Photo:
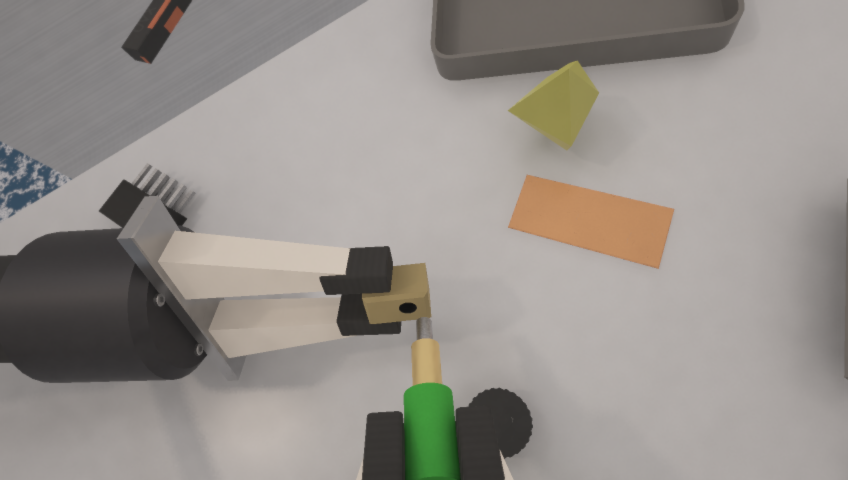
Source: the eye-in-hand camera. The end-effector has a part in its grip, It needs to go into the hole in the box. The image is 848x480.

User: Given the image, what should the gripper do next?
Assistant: Move the part 6 mm left. Then slide it straight in.
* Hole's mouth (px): [407, 308]
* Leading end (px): [423, 321]
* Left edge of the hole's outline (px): [399, 308]
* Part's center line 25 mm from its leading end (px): [427, 382]
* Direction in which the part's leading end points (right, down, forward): [-0.05, -0.71, 0.71]

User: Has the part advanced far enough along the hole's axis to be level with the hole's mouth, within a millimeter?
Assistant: No
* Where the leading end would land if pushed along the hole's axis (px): [422, 306]
